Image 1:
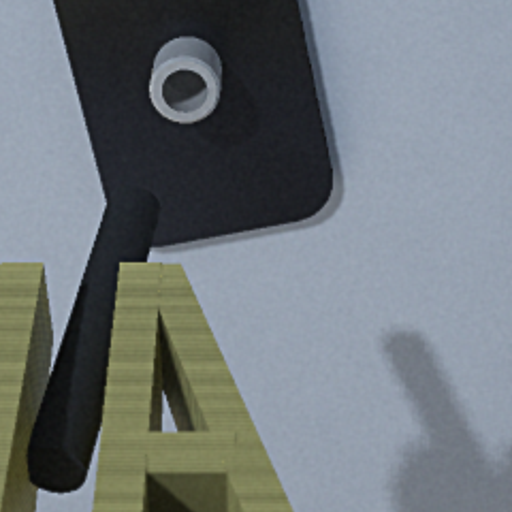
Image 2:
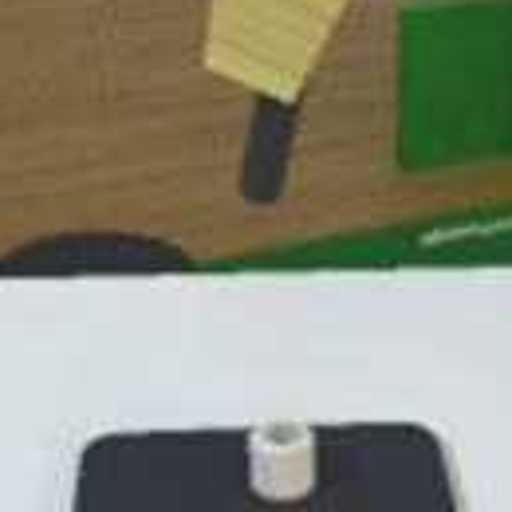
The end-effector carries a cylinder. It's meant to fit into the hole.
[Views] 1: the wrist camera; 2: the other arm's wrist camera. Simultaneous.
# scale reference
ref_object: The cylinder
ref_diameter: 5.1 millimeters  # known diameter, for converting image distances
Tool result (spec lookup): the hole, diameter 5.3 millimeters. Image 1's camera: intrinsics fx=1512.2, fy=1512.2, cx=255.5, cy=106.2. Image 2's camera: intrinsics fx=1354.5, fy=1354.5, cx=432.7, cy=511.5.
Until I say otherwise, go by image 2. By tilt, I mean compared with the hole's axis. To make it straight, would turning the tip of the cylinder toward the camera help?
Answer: Yes
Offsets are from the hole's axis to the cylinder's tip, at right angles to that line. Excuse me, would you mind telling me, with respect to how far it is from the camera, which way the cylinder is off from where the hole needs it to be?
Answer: Too near the camera
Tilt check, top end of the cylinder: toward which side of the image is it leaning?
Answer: Right
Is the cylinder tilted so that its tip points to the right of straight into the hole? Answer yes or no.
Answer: no
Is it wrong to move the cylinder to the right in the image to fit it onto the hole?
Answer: No
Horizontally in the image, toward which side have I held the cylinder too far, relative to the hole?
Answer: The left.
